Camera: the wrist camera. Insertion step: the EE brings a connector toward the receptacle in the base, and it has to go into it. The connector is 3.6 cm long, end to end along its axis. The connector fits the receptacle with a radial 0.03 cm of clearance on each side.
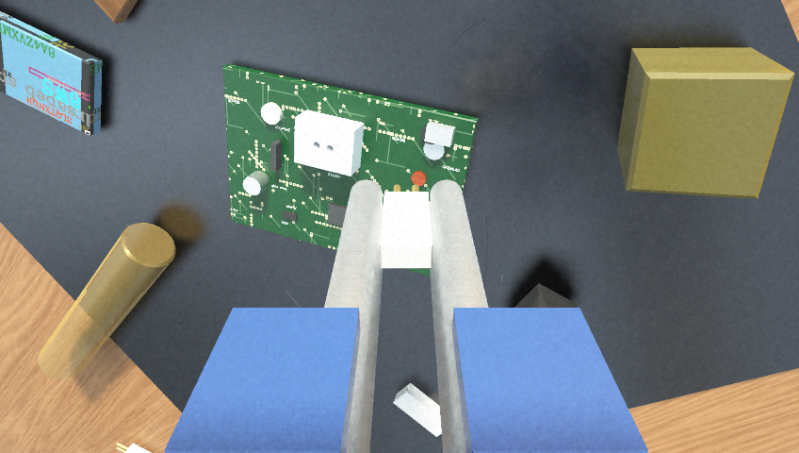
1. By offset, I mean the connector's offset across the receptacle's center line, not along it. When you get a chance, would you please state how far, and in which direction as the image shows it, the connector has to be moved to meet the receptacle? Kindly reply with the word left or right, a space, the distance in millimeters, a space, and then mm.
left 39.9 mm

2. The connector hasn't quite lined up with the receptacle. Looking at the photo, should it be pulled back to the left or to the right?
It should be pulled back to the left.

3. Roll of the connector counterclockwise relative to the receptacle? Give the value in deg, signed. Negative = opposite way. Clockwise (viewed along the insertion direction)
8

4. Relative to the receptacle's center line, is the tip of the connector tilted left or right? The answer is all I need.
left

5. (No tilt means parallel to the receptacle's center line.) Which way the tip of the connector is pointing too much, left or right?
It points too much to the left.

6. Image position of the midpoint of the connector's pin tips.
(406, 187)

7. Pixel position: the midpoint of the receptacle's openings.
(322, 147)

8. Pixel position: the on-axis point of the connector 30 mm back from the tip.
(406, 242)

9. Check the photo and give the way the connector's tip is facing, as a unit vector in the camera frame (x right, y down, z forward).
[0.00, -0.48, 0.88]

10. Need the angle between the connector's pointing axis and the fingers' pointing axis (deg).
0°

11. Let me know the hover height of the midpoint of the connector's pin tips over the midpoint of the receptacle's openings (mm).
32.7 mm

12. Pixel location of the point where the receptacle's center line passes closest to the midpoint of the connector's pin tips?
(277, 183)

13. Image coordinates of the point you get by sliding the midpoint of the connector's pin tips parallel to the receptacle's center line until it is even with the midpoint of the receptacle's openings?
(433, 148)

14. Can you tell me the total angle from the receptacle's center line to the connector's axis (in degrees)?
16°
